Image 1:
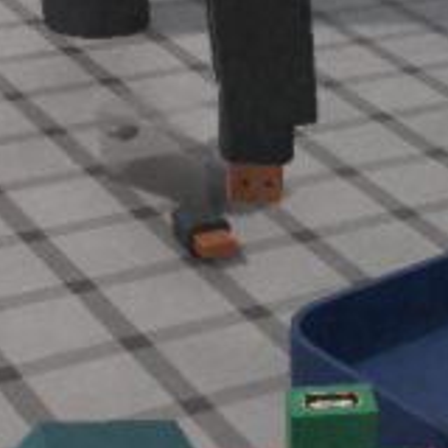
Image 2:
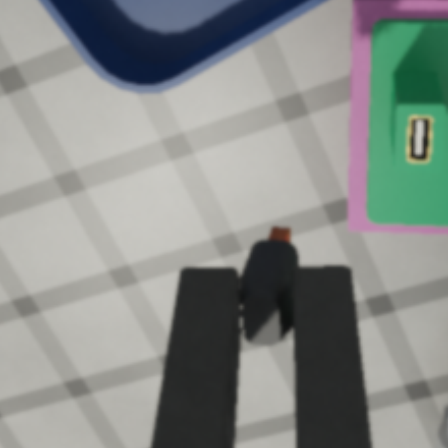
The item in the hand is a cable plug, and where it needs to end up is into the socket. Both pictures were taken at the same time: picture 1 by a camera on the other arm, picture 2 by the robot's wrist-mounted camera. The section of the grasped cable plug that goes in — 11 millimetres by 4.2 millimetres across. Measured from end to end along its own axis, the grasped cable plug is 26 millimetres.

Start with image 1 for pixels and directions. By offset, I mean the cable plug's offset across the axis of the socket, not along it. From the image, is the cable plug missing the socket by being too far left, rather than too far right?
Yes
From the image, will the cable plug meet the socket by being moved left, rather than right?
No
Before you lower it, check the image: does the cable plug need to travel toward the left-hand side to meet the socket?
No
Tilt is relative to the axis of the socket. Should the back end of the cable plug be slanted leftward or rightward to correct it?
It should be slanted leftward.
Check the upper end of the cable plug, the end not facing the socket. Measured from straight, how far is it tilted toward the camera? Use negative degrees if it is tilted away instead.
-5°
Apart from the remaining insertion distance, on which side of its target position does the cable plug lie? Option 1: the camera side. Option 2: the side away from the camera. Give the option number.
2
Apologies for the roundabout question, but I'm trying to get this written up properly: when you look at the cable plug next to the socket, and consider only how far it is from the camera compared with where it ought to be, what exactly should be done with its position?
Move it closer to the camera
